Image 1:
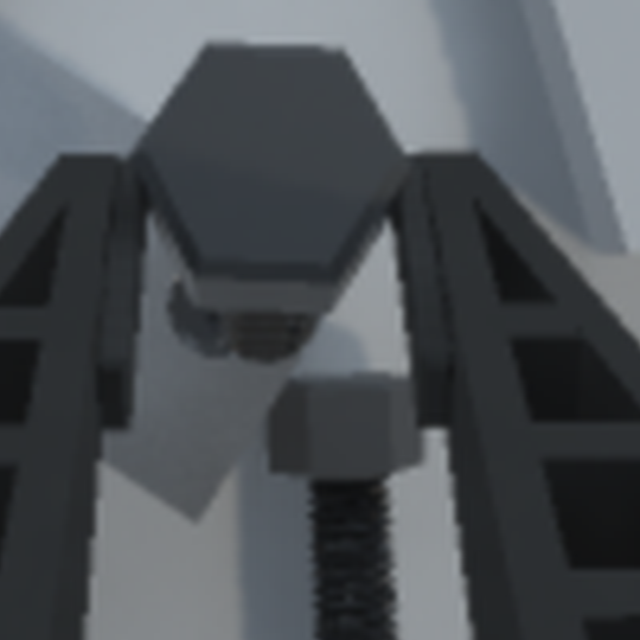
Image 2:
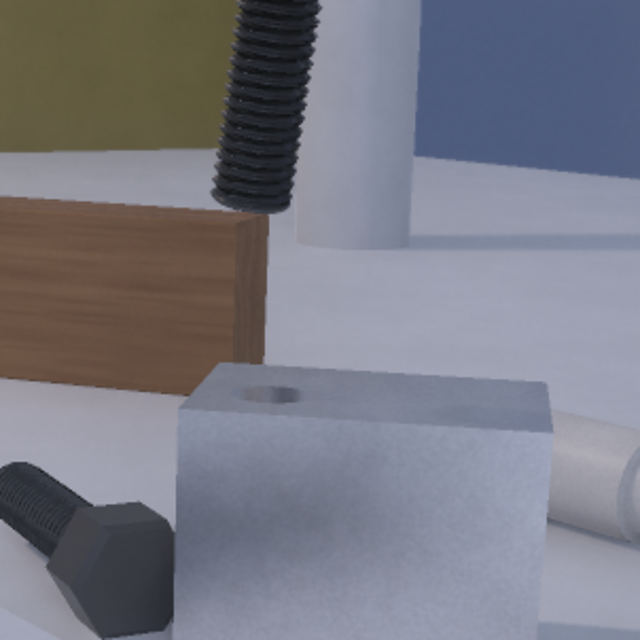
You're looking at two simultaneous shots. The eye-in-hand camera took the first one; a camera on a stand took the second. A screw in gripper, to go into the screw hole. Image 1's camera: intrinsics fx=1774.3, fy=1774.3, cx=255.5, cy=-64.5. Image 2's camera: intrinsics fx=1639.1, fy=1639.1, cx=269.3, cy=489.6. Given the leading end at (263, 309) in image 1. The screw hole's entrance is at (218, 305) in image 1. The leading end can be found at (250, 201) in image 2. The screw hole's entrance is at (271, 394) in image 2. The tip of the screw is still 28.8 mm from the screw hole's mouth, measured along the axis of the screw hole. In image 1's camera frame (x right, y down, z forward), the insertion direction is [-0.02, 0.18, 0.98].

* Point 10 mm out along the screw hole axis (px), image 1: (218, 308)
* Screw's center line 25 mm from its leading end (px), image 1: (266, 252)
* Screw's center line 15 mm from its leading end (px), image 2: (265, 98)
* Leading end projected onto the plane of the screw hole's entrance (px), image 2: (244, 396)
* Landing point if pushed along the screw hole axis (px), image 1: (257, 302)
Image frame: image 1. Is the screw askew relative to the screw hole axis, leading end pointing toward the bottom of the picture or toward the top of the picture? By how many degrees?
Down, 13 degrees
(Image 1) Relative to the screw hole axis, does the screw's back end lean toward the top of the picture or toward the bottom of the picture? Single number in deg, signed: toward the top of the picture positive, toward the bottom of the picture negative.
13
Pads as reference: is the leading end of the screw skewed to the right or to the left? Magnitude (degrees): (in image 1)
0 degrees
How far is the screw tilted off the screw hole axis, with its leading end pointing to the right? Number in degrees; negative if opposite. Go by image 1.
1
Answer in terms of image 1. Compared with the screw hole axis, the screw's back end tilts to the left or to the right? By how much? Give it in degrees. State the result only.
Left, 1 degree
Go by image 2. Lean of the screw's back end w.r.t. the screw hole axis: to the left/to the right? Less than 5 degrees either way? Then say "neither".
Right
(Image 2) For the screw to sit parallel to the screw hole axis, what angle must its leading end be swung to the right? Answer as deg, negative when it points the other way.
6
